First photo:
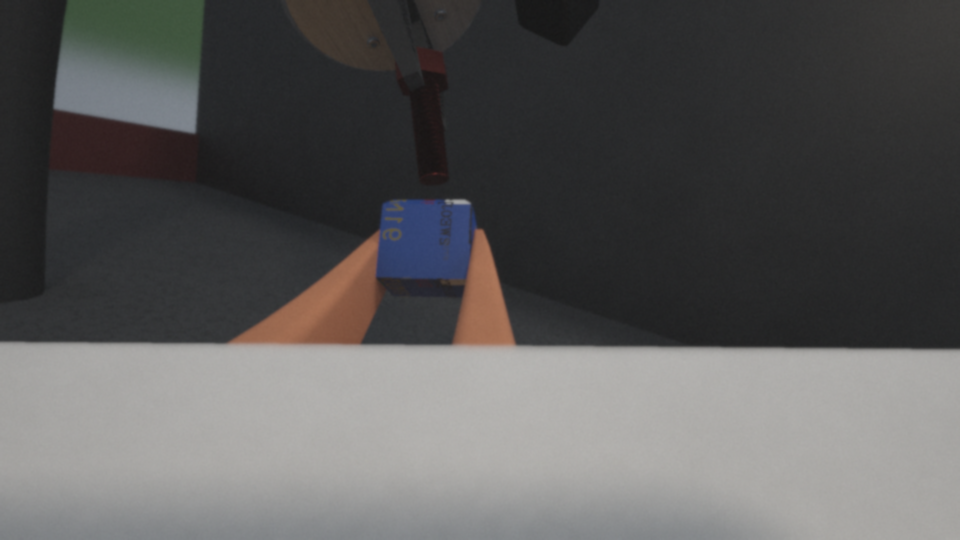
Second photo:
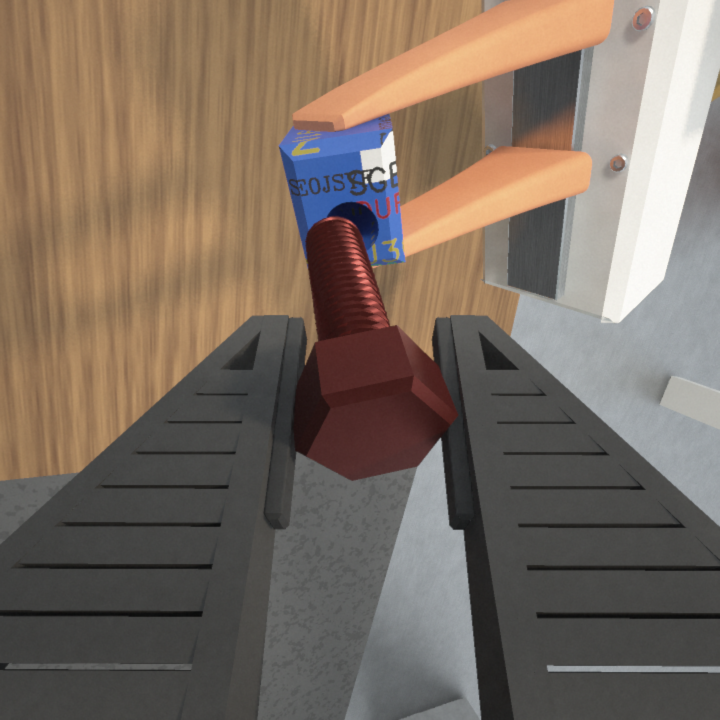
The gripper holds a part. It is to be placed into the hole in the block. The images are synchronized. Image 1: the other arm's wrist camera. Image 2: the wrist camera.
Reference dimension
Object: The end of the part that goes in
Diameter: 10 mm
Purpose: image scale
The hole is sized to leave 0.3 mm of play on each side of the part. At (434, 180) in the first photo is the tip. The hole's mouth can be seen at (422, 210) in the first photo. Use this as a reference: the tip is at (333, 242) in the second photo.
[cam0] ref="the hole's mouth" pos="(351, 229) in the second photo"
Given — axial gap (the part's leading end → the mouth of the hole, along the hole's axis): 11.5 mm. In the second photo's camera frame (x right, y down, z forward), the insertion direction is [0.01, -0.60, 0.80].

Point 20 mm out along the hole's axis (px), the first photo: (427, 153)
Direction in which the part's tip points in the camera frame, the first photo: [0.13, 0.98, -0.16]
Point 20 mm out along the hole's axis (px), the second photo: (347, 275)
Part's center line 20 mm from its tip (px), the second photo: (349, 313)
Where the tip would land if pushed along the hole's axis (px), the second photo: (337, 218)
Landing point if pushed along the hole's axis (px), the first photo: (431, 213)
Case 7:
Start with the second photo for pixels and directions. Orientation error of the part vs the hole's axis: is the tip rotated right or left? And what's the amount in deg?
11 deg left
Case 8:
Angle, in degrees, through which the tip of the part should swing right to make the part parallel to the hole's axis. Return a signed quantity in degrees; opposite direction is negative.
11
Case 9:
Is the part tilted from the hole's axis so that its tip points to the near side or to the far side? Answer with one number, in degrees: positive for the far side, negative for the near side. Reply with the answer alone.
-6
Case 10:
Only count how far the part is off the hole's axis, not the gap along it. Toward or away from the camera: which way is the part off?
Toward the camera
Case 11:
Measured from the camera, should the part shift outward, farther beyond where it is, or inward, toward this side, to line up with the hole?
Outward
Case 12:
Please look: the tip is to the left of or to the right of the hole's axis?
Left
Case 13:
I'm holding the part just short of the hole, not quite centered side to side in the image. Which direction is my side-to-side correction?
Rightward.
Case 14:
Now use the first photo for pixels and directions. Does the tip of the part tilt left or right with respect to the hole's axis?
Right
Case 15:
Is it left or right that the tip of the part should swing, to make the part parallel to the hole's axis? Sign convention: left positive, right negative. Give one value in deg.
10
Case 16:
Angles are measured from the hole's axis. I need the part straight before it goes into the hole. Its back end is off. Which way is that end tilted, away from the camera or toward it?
Toward the camera.
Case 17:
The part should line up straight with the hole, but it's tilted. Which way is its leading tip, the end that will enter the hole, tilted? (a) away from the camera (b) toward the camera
a
